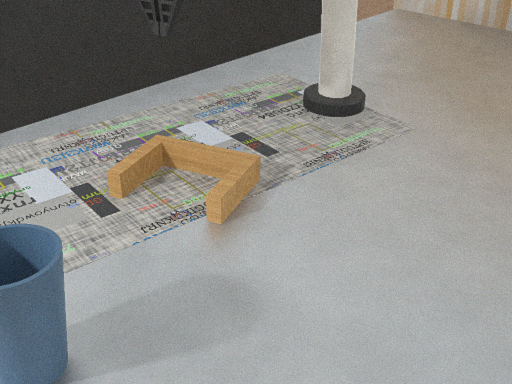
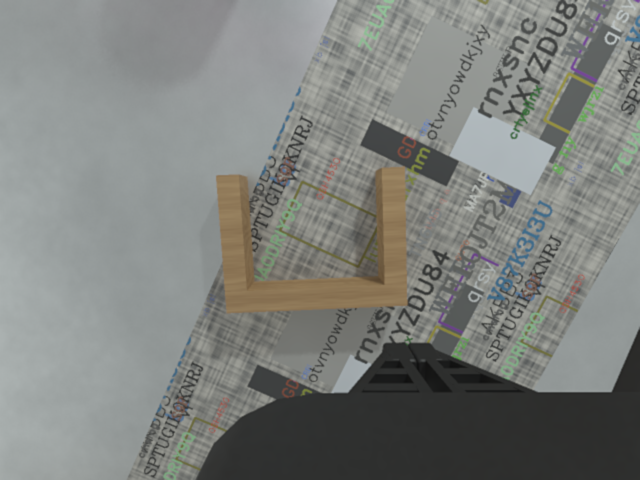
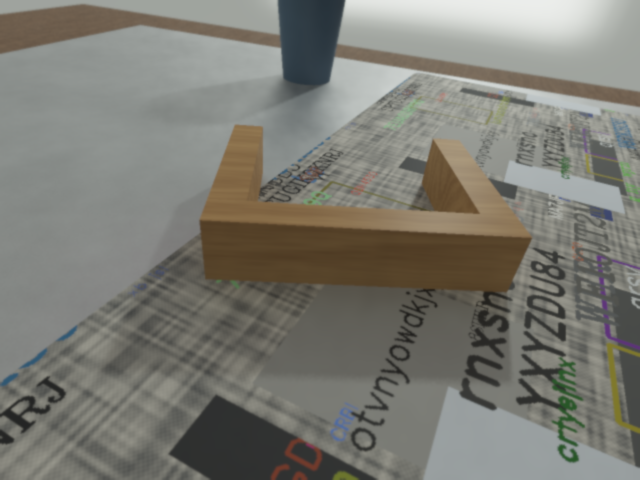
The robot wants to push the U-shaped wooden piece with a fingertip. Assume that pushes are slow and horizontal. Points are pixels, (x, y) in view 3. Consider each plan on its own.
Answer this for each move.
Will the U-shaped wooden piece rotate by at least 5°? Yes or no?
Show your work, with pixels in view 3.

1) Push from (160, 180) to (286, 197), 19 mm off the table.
Center of mass: (356, 212)
Looking along the push, its line passes 1 mm right of the center of mass.
That leaves almost no lever to turn it.
Answer: No

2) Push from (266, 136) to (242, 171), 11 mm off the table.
Center of mass: (356, 212)
Looking along the push, its line passes 67 mm right of the center of mass.
Pushing on the right turns it counterclockwise.
Answer: Yes
